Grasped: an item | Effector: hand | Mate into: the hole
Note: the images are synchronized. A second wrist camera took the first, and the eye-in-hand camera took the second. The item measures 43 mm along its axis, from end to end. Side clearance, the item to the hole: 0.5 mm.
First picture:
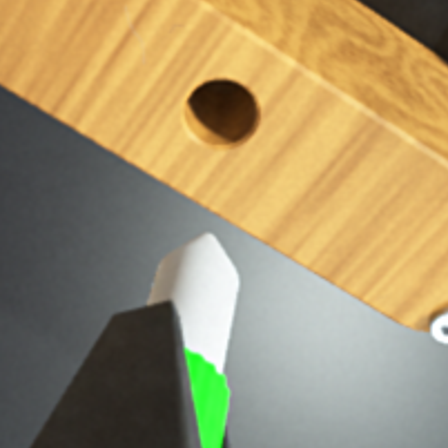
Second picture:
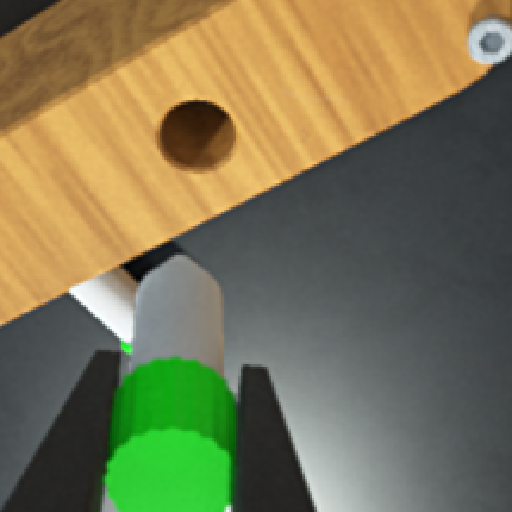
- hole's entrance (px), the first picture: [220, 114]
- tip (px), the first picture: [206, 241]
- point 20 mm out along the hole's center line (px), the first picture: [216, 179]
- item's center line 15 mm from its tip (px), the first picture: [190, 307]
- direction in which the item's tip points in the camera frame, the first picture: [0.18, -0.60, 0.78]
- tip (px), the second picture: [180, 263]
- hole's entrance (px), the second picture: [197, 136]
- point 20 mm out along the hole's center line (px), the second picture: [189, 207]
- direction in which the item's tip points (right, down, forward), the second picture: [0.05, -0.55, 0.84]
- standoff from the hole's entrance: 35 mm
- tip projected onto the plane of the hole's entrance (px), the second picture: [196, 129]
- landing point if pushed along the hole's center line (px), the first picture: [214, 118]
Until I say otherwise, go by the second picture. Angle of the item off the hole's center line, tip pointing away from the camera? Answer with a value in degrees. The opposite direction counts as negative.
5
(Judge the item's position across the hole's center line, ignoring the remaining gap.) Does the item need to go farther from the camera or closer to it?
Farther from the camera, by 1 mm.
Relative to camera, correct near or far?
Far
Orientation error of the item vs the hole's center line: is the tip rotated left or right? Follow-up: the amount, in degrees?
left, 2 degrees
